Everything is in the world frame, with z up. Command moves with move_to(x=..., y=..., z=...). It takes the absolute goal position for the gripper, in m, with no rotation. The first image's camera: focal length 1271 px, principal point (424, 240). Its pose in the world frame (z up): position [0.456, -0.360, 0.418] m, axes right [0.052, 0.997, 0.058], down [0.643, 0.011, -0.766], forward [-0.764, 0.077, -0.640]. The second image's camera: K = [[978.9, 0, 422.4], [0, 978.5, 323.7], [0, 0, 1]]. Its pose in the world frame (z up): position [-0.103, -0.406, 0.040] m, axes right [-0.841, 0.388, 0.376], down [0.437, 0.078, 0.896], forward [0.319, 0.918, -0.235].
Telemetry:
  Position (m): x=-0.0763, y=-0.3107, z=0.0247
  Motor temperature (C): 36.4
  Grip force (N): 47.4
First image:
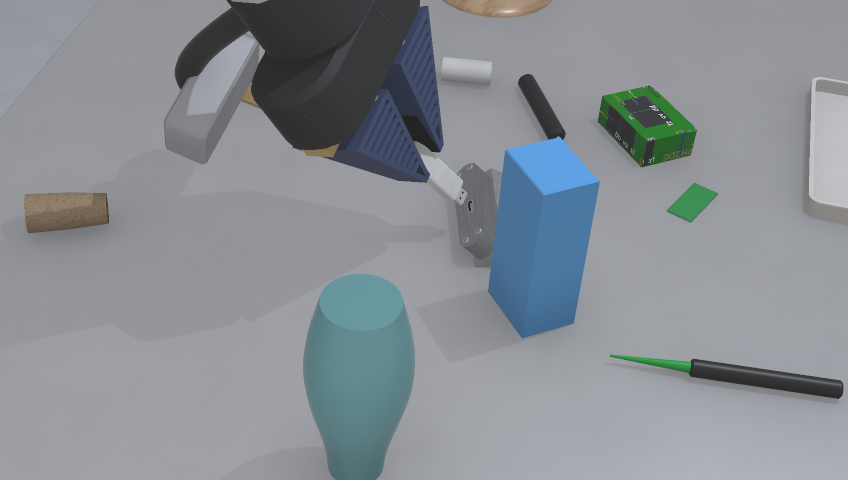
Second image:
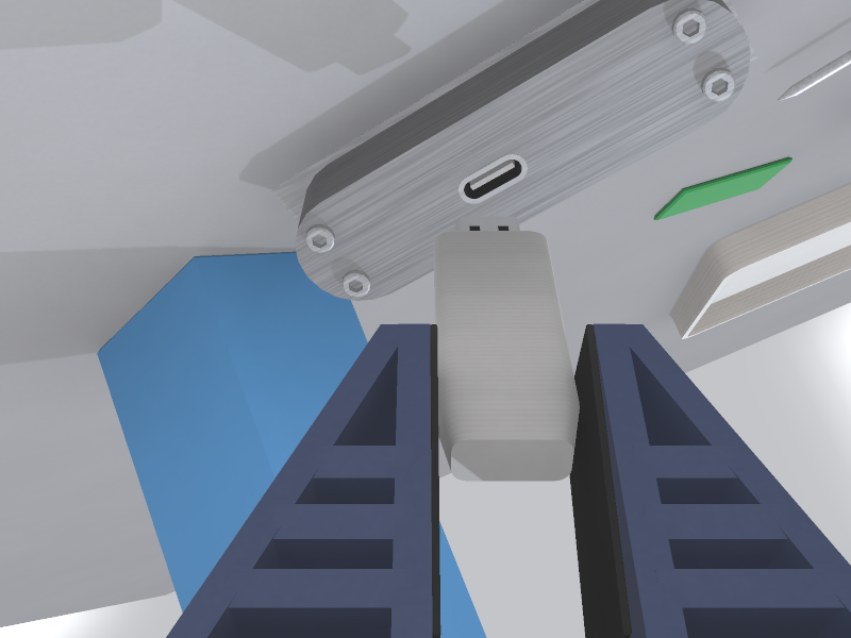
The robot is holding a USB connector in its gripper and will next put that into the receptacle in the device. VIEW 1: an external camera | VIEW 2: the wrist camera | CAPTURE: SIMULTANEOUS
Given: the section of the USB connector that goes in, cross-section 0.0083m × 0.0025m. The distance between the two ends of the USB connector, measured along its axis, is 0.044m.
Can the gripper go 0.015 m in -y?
move_to(x=-0.0763, y=-0.3257, z=0.0247)

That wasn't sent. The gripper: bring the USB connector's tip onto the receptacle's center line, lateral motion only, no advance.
move_to(x=-0.0786, y=-0.3119, z=0.0235)
